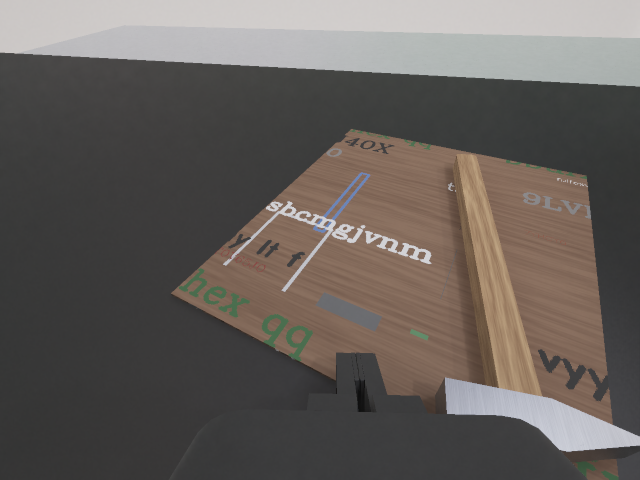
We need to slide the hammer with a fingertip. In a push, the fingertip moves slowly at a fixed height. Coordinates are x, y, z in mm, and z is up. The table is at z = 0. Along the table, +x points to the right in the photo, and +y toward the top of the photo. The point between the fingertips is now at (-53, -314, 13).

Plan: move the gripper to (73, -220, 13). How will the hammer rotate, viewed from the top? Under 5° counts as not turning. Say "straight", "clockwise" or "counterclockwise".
clockwise
